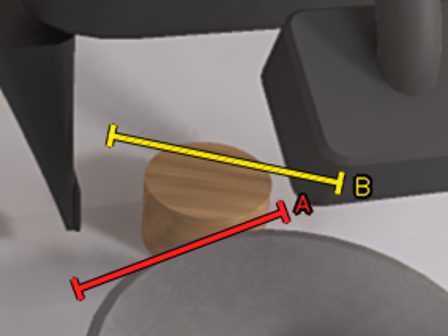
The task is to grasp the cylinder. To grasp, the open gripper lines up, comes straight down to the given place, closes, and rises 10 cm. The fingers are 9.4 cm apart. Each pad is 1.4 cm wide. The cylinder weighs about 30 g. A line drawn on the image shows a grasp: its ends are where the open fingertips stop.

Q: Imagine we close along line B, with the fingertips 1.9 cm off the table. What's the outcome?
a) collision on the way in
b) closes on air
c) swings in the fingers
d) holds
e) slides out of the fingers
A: e
